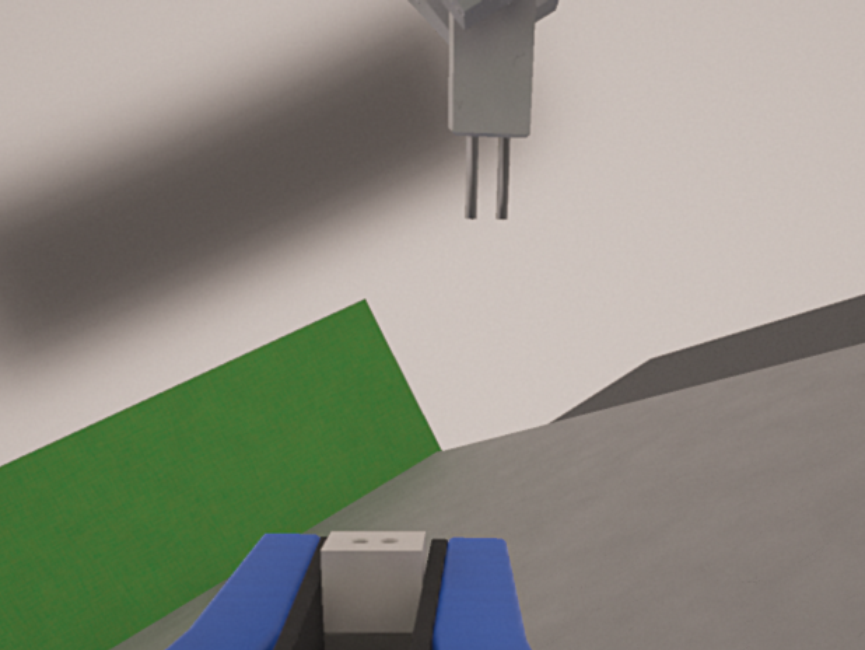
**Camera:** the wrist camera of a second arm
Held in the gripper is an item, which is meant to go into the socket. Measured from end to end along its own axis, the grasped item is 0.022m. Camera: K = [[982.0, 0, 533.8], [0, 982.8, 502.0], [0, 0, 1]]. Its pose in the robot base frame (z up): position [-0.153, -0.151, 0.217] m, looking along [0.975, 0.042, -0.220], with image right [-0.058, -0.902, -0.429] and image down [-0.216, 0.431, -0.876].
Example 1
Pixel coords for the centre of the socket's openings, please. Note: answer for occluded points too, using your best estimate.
(375, 540)

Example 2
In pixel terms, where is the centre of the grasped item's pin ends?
(486, 218)

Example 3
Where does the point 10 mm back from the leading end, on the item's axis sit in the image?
(490, 86)

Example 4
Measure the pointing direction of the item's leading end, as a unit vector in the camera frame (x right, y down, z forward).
[-0.05, 0.90, 0.43]

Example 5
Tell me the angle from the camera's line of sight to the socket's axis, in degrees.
74

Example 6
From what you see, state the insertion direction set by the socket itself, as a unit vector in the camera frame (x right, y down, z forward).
[-0.02, 0.97, 0.24]

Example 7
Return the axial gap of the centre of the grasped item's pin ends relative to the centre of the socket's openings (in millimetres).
27.5

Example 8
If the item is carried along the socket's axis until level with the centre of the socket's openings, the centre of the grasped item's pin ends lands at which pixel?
(485, 541)

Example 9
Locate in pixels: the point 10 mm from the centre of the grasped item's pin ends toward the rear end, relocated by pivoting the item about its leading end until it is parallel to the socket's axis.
(486, 87)

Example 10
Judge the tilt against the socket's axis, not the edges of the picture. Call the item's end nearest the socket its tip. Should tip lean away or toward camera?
toward

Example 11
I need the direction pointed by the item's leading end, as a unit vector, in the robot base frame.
[0.23, 0.45, -0.86]

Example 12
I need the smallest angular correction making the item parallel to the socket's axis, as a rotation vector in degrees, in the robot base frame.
[-1, 11, 5]

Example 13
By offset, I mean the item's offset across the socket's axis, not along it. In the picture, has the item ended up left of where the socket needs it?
No

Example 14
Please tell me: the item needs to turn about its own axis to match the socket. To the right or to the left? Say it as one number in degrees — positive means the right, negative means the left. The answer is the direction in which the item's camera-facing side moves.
-7

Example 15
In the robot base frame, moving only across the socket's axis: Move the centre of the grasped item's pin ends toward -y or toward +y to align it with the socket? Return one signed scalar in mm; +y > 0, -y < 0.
8.7

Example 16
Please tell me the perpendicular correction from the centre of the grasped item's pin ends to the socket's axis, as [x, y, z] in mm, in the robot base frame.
[0.3, 8.7, 4.3]
